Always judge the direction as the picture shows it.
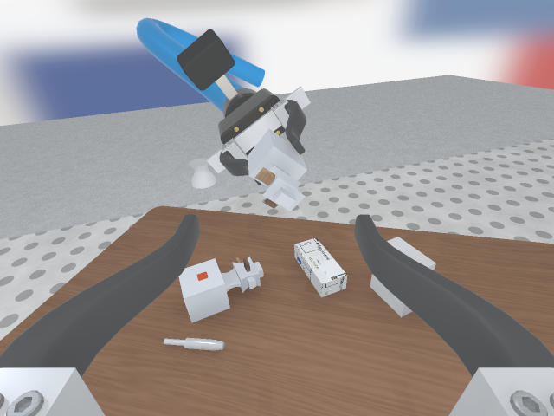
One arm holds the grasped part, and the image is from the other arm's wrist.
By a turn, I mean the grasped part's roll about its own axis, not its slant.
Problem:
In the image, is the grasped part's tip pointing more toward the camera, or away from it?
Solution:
toward

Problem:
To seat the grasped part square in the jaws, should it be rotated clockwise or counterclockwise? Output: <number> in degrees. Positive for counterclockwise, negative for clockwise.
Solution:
-18.2

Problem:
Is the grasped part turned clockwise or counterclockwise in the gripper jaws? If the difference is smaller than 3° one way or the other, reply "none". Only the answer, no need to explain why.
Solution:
counterclockwise
